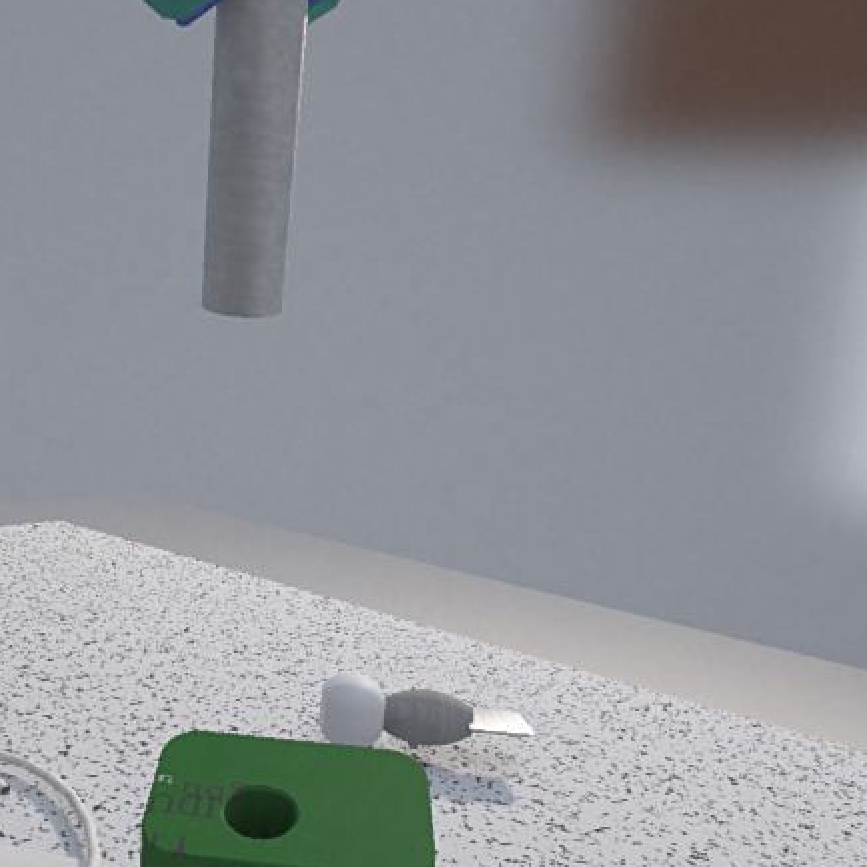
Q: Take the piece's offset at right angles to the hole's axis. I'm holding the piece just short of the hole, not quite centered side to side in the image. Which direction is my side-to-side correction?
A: Rightward.

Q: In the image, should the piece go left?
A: No

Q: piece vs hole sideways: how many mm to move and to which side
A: 4.9 mm, right

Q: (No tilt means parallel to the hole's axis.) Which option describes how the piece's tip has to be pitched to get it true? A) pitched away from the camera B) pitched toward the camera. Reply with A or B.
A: B

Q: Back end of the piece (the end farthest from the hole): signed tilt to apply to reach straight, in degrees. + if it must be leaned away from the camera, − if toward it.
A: 2°

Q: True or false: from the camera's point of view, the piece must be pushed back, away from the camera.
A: False

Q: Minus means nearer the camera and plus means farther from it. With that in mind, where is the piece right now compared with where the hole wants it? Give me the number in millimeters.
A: +0.7 mm
